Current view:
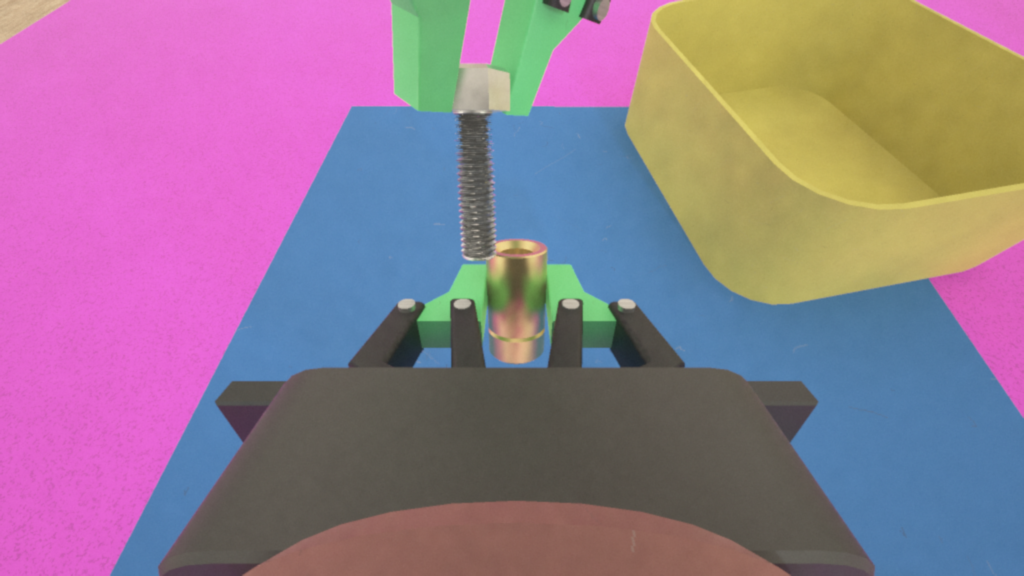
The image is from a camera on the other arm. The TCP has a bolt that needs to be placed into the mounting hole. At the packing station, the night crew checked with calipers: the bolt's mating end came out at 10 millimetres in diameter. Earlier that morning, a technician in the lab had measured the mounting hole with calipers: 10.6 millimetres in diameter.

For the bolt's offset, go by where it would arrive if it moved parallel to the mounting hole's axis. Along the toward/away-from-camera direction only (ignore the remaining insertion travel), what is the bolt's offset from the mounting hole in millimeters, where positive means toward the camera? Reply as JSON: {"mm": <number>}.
{"mm": 8.9}
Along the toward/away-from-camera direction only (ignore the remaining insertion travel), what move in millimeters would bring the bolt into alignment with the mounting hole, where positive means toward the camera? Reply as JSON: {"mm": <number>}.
{"mm": -8.9}
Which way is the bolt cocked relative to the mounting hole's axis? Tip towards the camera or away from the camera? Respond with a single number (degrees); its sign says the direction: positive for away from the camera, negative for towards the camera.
0
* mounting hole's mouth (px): (516, 247)
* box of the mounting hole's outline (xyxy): [499, 242, 533, 252]
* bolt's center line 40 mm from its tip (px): (472, 96)
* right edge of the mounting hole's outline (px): (533, 246)
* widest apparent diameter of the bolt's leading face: 34 px
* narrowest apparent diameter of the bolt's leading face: 11 px
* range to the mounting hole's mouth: 11.2 cm
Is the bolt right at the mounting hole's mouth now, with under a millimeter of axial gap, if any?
yes
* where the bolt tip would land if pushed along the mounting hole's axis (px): (479, 257)
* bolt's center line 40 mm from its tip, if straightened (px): (472, 96)
